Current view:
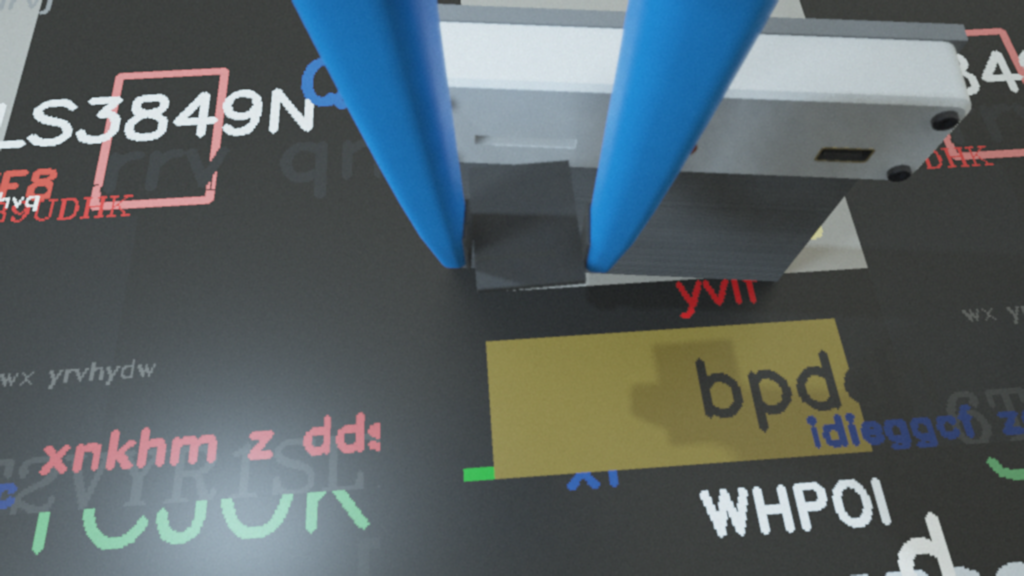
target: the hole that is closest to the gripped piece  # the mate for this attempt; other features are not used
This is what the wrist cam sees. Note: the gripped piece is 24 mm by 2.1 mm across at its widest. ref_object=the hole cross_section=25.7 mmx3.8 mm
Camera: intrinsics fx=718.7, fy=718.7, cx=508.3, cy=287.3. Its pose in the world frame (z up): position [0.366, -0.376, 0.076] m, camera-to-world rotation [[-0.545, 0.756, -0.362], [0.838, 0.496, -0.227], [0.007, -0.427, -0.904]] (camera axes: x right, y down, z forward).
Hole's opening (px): (525, 141)
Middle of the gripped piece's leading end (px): (518, 166)
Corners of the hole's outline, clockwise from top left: (474, 135), (576, 139), (575, 148), (474, 144)
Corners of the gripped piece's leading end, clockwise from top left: (467, 167), (568, 159), (568, 164), (468, 172)
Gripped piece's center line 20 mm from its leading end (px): (526, 239)
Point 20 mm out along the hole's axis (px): (522, 209)
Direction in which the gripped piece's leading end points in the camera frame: [-0.09, -0.90, 0.43]
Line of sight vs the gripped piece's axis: 55°
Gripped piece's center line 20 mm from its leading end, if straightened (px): (514, 239)
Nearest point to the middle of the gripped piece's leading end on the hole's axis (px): (523, 181)
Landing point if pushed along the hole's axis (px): (520, 125)
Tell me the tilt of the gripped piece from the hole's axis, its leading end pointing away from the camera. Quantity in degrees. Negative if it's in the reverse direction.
0
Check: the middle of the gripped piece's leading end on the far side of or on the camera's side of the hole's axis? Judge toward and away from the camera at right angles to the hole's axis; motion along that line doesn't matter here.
Camera's side
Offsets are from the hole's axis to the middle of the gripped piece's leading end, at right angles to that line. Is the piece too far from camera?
No
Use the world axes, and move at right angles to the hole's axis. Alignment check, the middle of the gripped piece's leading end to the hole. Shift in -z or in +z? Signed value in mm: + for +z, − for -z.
-6.4
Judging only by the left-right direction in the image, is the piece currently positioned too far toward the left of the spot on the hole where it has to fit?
Yes
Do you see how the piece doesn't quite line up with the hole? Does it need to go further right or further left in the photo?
It needs to go further right.
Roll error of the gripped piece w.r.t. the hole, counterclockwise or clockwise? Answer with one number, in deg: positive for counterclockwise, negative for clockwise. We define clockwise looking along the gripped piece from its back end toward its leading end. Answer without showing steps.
1
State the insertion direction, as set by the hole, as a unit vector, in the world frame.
[-0.86, -0.51, 0.00]
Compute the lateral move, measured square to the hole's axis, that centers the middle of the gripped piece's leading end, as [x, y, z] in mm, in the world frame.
[-0.7, 1.2, -6.4]
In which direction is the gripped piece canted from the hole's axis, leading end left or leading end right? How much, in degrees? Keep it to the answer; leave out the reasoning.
8° left
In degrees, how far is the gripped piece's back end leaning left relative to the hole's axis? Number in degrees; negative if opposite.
-8
